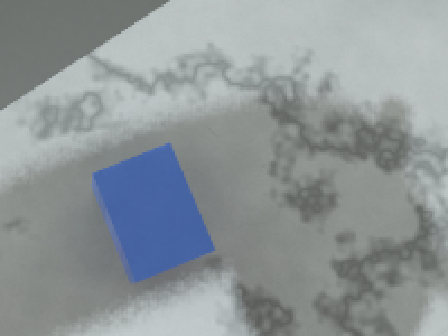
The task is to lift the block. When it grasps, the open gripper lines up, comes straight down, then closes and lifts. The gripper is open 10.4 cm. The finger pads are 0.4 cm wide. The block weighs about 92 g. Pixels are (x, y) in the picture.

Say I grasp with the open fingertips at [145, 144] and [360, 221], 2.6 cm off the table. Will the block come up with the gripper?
No.
